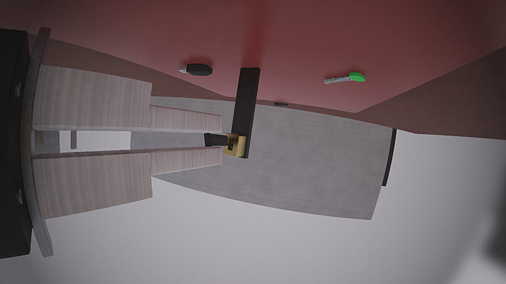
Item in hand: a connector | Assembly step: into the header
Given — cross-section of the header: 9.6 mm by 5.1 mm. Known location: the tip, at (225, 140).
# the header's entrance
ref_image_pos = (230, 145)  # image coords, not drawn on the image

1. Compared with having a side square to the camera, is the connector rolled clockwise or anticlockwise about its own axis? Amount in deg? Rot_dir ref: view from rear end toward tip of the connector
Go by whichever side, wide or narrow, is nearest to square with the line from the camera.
Hard to tell from this view: probably between 2° clockwise and 26° anticlockwise. A closer look or another angle would help.
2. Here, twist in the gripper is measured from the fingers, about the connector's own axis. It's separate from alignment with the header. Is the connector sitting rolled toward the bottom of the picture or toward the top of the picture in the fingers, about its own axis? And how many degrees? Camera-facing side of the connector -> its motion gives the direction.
Can't tell exactly from this view: somewhere between 19° up and 9° down. A closer look or another angle would help.
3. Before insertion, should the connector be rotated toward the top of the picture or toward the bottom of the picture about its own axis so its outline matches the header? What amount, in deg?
Can't tell exactly from this view: somewhere between 11° down and 39° down. I'd look again from closer, or from another side.
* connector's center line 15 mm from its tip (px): (216, 140)
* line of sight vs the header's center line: 33°
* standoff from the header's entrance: 3 mm
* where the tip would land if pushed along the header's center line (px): (228, 140)
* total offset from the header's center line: 5 mm
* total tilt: 4°
